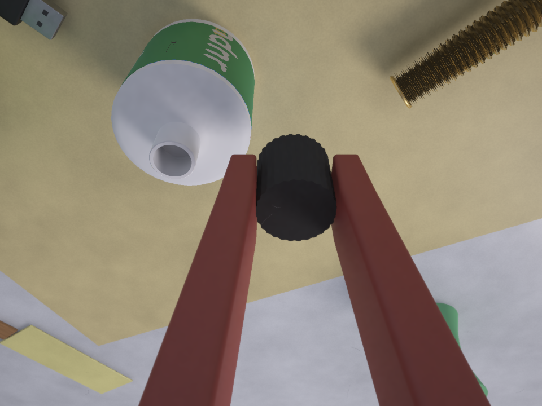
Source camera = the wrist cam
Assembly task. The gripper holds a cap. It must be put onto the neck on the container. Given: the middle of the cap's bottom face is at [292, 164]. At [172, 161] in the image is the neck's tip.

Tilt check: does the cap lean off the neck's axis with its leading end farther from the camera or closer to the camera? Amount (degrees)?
0°
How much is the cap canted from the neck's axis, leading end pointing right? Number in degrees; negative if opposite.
0
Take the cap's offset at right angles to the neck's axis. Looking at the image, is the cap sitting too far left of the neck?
No
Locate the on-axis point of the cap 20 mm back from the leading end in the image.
[295, 206]
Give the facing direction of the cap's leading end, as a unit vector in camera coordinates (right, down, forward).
[0.00, -0.64, 0.77]
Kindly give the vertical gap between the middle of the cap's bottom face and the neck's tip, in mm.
2 mm
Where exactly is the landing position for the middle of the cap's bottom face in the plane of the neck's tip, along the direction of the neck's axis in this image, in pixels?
[292, 161]
